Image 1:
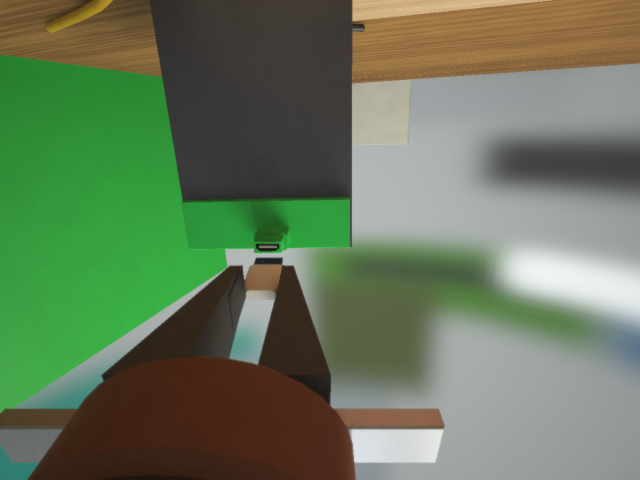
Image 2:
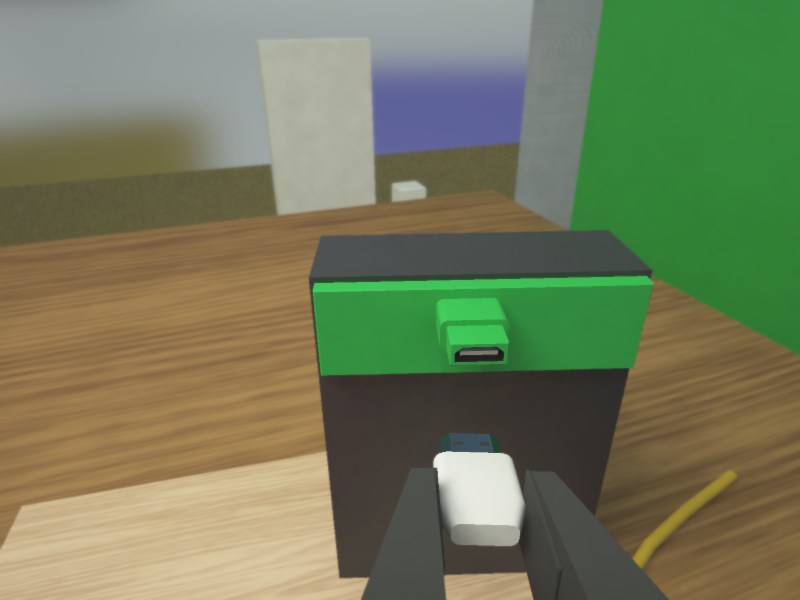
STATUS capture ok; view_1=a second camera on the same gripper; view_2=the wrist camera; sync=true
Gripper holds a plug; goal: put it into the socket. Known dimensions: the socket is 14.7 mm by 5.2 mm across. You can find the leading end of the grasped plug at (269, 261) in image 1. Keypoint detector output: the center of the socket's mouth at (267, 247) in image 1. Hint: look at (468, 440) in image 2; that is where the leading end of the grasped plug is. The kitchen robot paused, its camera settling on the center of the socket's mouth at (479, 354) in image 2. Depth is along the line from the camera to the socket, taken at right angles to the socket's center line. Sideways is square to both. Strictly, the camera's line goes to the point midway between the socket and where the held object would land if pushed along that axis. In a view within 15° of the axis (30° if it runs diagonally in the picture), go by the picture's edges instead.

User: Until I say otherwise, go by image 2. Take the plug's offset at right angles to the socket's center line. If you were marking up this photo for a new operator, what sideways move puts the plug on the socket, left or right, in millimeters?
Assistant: Right, 8 mm
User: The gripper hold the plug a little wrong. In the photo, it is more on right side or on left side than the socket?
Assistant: Left side
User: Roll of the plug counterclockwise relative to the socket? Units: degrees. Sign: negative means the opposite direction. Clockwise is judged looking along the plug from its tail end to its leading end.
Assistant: -1.9
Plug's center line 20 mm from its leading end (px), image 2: (478, 497)
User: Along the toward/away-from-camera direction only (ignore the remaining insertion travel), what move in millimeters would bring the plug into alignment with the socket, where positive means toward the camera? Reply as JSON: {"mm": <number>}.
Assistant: {"mm": 2}
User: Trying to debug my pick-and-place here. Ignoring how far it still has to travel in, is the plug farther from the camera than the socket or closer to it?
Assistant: Farther
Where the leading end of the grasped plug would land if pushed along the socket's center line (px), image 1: (279, 240)
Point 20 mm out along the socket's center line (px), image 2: (491, 396)
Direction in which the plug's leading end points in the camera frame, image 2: [0.02, -0.35, 0.94]
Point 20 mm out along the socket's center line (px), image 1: (260, 259)
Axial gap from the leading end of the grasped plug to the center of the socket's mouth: 32 mm
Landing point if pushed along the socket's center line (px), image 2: (453, 366)
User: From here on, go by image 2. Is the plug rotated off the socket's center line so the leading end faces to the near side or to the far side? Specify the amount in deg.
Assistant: 7.9° to the far side
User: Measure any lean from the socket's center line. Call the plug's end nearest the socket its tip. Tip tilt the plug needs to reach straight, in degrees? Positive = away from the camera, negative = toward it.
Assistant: -7.9°
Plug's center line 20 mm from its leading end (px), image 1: (264, 282)
